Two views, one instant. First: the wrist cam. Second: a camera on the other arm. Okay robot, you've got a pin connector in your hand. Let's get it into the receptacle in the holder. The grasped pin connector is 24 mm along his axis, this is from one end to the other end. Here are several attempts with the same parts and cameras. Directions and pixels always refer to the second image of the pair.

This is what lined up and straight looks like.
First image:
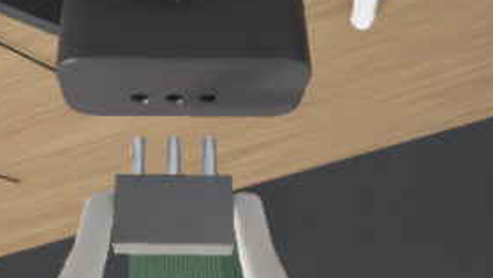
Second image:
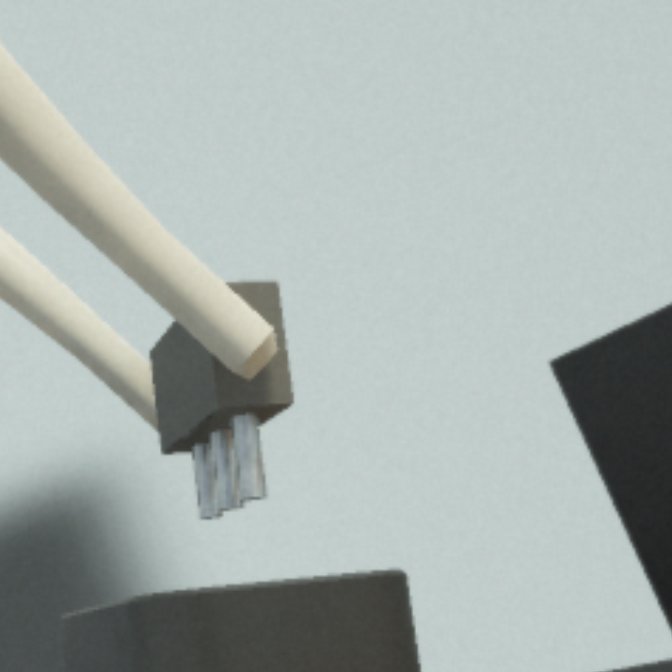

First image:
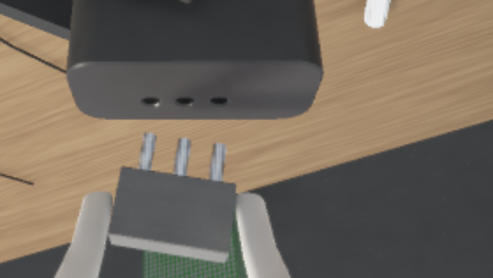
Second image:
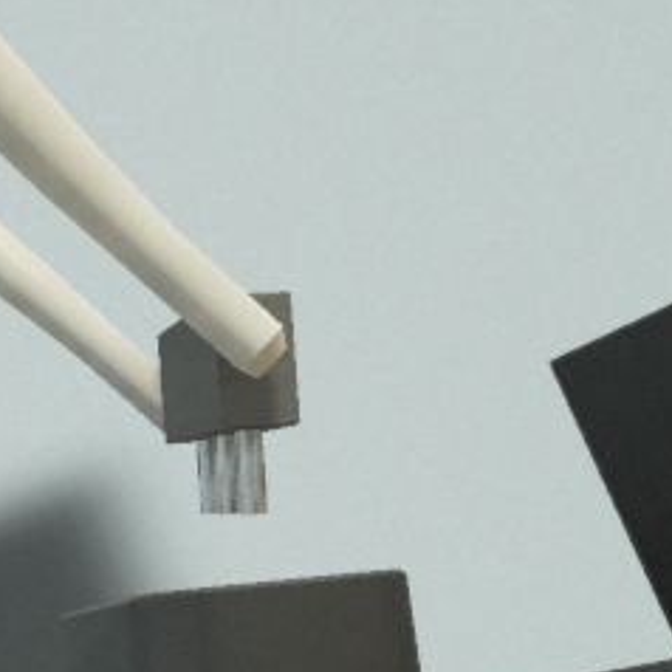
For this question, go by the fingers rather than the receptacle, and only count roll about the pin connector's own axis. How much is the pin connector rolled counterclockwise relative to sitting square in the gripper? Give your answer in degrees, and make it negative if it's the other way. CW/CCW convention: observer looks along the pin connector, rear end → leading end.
0
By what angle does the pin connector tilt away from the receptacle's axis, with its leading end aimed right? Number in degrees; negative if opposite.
-3
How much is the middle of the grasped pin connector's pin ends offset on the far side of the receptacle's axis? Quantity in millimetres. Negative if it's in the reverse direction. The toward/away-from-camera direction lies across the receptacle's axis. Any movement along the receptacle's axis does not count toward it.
-0.1
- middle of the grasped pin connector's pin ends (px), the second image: (232, 513)
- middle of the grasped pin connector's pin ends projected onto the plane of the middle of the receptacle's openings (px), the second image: (242, 591)

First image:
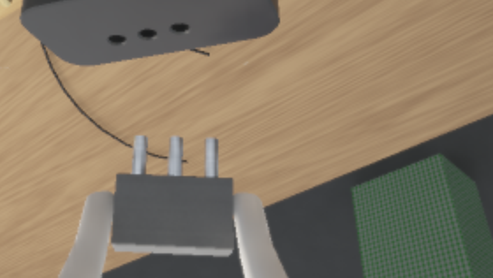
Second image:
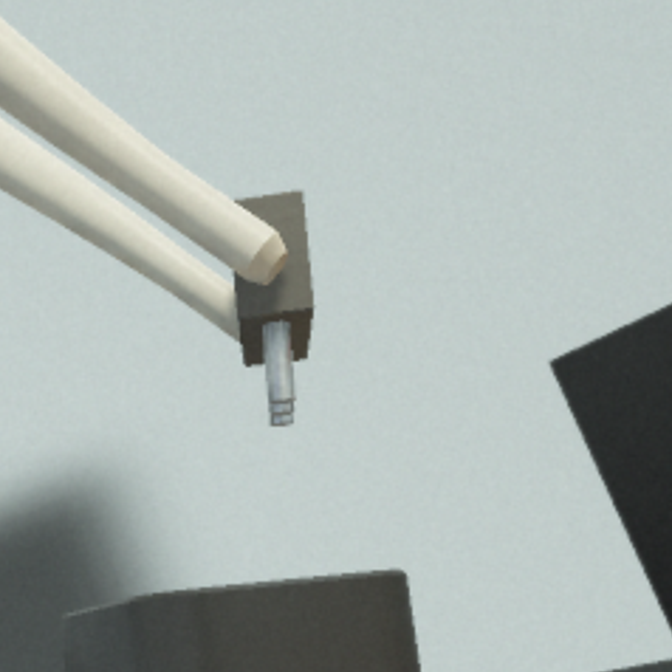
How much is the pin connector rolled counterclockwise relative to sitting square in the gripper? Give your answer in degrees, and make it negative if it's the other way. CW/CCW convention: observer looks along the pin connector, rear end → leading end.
0
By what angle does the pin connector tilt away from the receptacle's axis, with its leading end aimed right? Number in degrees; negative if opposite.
-2
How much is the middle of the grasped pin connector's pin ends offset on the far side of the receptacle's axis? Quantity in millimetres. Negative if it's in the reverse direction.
7.0
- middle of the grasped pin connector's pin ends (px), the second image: (282, 413)
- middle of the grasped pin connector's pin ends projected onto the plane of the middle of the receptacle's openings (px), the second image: (305, 586)

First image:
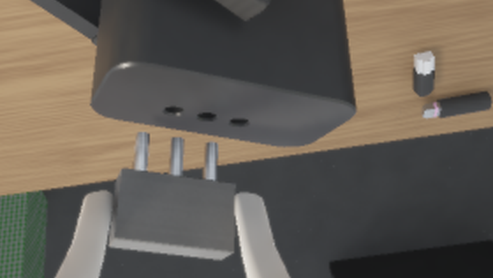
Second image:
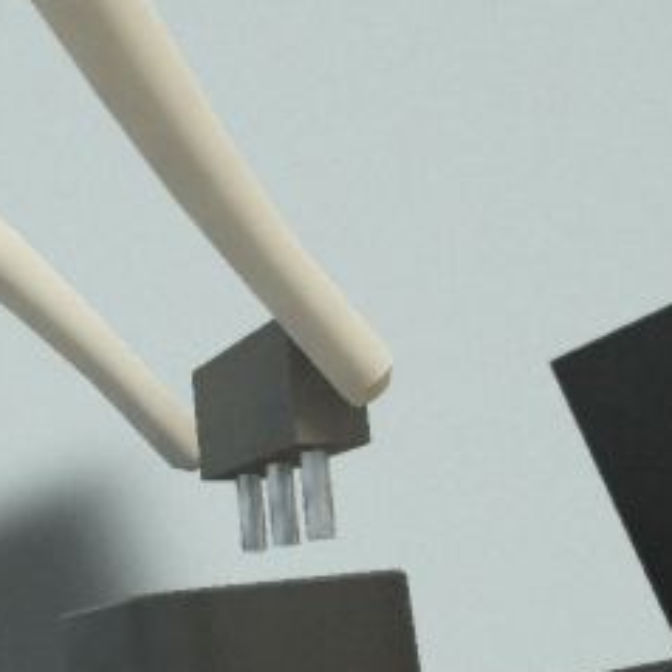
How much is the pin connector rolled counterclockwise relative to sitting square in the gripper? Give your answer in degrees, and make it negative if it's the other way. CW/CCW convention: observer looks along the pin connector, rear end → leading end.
-12
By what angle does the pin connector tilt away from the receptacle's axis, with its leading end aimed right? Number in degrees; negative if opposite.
-2
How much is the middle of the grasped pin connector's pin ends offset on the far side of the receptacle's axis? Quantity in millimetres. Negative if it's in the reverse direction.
-3.5
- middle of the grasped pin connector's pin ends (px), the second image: (286, 545)
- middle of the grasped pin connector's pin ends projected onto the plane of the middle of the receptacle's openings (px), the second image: (291, 585)

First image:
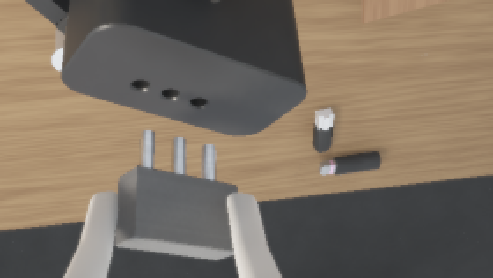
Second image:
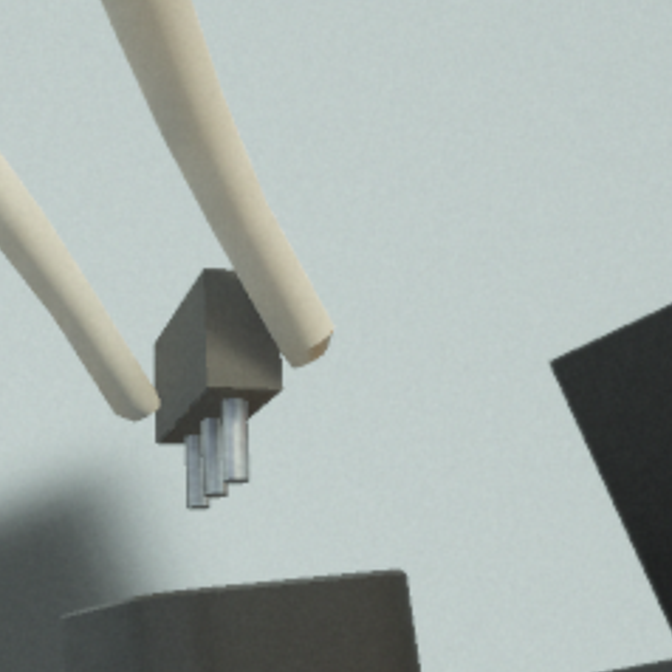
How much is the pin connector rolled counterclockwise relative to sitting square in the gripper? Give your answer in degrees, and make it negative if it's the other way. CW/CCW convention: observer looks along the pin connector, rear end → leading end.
-30
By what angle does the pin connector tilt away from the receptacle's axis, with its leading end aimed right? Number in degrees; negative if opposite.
-5
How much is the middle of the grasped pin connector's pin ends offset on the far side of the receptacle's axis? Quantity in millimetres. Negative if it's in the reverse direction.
1.1
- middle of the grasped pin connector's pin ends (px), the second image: (216, 495)
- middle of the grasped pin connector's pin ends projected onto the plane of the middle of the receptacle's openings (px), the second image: (228, 593)
